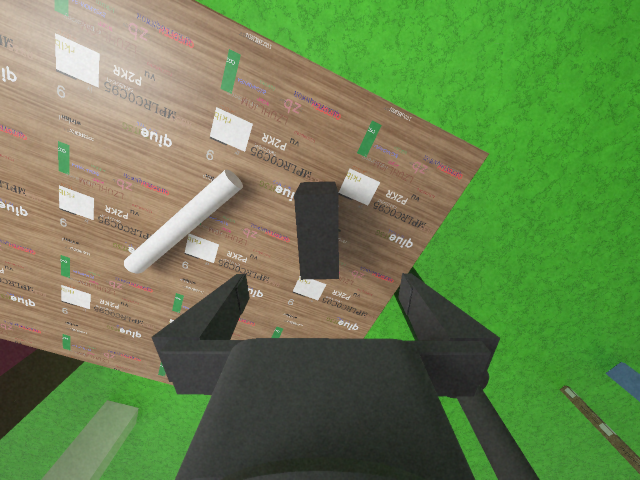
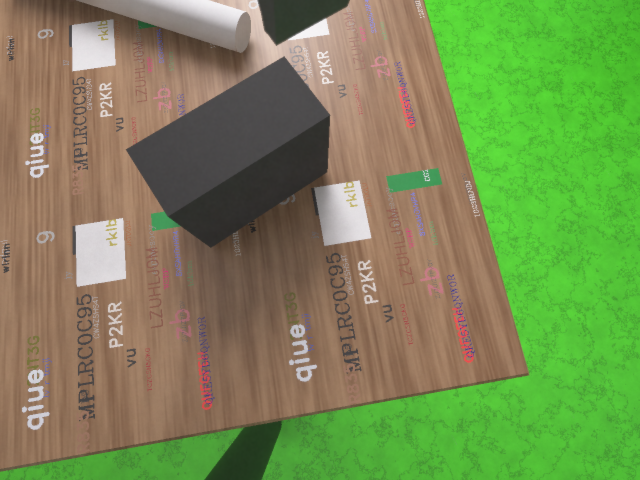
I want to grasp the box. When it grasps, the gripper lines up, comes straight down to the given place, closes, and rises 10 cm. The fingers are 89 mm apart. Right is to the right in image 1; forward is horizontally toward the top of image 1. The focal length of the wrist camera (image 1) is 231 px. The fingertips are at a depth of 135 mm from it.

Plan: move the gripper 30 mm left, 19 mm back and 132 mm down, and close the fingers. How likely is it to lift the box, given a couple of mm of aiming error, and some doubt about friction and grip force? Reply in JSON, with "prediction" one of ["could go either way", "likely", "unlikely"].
{"prediction": "could go either way"}

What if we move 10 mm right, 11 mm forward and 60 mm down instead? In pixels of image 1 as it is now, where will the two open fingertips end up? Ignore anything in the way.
(280, 231) and (391, 231)

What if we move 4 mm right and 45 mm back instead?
(262, 342) and (396, 342)
